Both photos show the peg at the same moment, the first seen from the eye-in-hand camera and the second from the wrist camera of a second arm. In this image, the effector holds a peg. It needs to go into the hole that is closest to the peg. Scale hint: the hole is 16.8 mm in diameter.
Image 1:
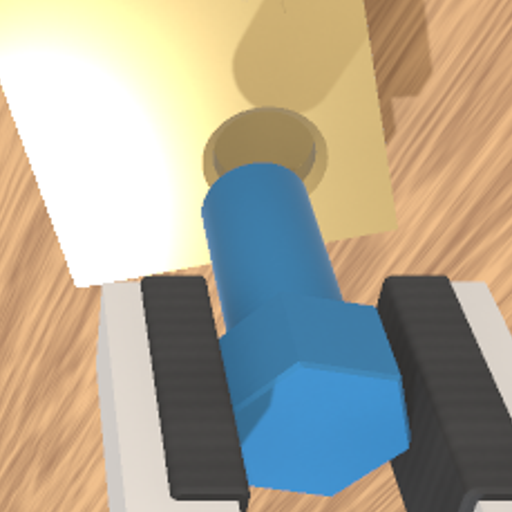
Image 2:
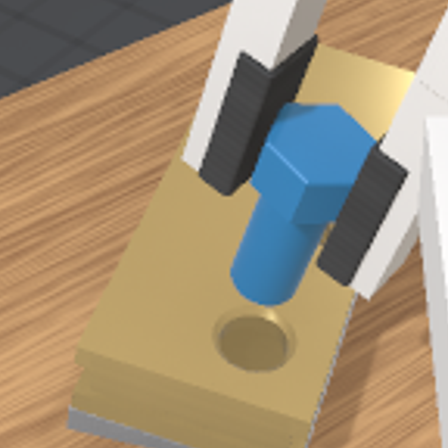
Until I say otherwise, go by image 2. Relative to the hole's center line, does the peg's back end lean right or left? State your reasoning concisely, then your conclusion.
Leading end at (264, 276)
30 mm back along its center line: (299, 196)
If it were straight, that would be at (284, 186)
The difference has a component of 17.1 px right
At about 4.64 px/mm, that's 17.1 / 4.64 = 3.7 mm
Its back end leans asin(3.7 / 30) = 7° that way, so its leading end points left
Final answer: Right
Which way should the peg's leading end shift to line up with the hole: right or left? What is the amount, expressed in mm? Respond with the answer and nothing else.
Right, 0.9 mm
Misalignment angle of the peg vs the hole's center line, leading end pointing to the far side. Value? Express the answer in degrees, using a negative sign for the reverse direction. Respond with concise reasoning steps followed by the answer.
Leading end at (264, 276)
30 mm back along its center line: (299, 196)
If it were straight, that would be at (284, 186)
The difference has a component of 5.9 px to the near side
At about 3.25 px/mm, that's 5.9 / 3.25 = 1.8 mm
Its back end leans asin(1.8 / 30) = 3° that way, so its leading end points to the far side
Final answer: 3
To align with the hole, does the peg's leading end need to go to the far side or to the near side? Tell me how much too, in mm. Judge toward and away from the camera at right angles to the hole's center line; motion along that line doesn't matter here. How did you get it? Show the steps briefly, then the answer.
Image 2: leading end at (264, 276), hole at (254, 338)
Image 1: leading end at (254, 207), hole at (264, 161)
Let g be the gap along the axis, d the offset away from image 2's camera, and s the offset to the right in image 2
s ≈ -0.9 mm
In image 2 it looks 14.2 mm out along the axis: 0.63 g + 0.78 d = 14.2
In image 1 it looks 6.8 mm out along the axis: 0.54 g - 0.81 d - 0.22 s = 6.8
Solving: g = 17.9 mm, d = 3.8 mm
Final answer: Near side, 3.8 mm
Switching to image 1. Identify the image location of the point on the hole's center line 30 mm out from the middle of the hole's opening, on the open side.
(270, 273)
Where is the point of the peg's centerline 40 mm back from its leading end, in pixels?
(304, 388)
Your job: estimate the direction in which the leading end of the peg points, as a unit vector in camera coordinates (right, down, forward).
[0.00, -0.67, 0.74]
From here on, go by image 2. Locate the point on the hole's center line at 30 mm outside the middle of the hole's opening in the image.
(273, 254)
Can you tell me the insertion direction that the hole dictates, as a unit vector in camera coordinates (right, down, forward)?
[-0.16, 0.69, 0.71]
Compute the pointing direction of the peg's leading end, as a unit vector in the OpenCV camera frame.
[-0.27, 0.61, 0.74]
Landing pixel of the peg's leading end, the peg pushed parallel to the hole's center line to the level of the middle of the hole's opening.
(253, 325)
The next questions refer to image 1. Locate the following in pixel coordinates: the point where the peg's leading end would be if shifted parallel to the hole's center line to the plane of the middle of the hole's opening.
(252, 144)
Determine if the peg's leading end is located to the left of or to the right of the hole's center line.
Left
